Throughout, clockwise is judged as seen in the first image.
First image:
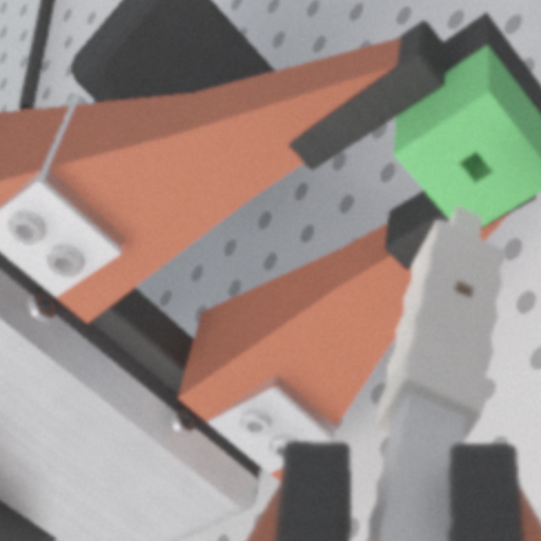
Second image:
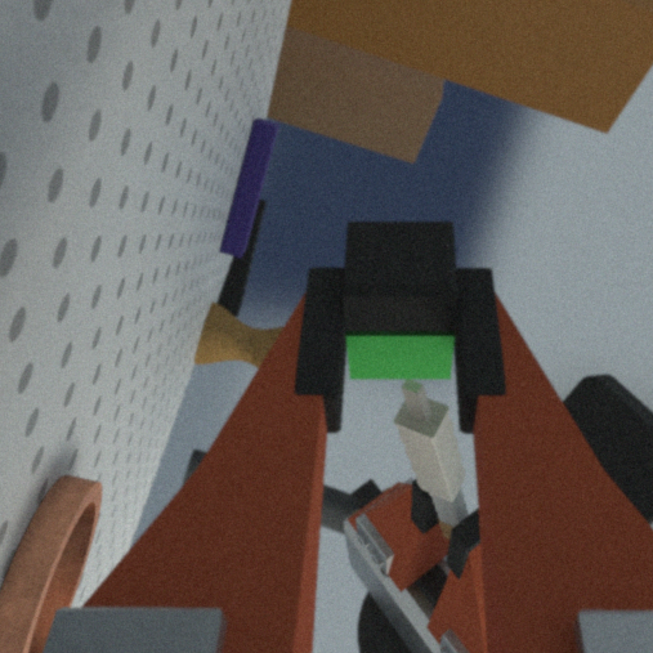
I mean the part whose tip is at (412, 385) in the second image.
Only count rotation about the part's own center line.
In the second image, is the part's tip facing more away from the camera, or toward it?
Toward
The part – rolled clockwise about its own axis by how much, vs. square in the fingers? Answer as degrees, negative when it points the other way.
25
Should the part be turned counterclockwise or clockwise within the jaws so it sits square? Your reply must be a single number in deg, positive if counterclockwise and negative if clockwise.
25
